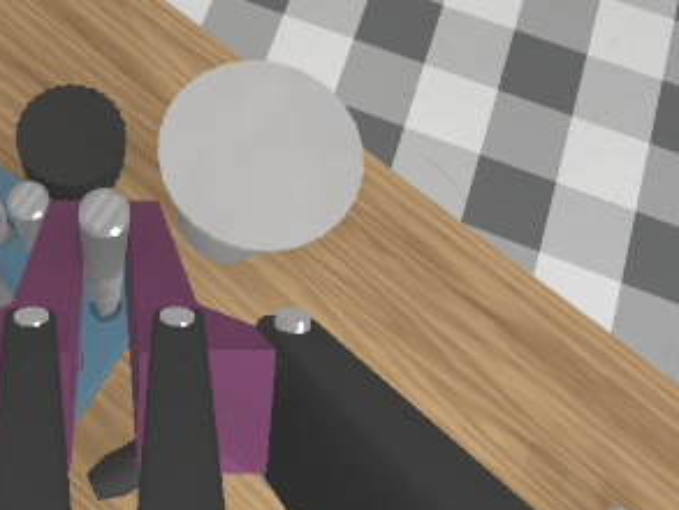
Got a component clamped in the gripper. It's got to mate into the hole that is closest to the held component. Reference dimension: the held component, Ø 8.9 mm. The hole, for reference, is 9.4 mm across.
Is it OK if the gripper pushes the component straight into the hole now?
Yes. It's lined up and straight, so slide it straight in.
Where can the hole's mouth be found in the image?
(104, 304)
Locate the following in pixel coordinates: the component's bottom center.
(104, 300)
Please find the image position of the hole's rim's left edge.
(88, 304)
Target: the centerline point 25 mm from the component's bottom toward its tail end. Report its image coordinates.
(104, 282)
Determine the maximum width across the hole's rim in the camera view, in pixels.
32
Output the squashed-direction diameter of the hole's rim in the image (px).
32
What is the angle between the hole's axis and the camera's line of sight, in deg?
10
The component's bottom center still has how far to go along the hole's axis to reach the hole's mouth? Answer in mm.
Hard to tell when looking along the axis: about 0 to 15 mm. A look from the side would help.
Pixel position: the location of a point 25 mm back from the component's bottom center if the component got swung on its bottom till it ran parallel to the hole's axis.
(103, 282)
